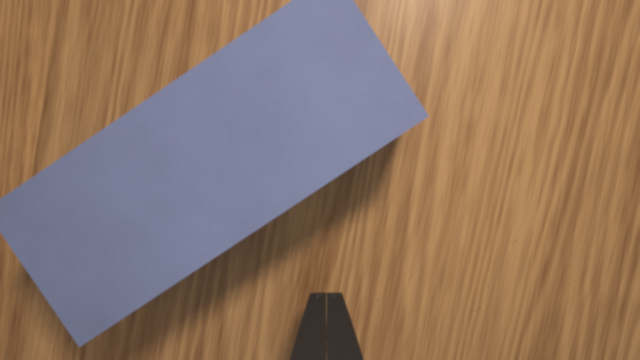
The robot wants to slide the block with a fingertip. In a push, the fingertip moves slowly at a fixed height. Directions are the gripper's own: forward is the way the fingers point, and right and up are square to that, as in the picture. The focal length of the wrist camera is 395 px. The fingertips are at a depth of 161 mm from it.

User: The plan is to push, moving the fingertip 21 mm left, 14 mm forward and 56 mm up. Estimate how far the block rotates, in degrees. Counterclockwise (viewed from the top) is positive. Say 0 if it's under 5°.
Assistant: 18
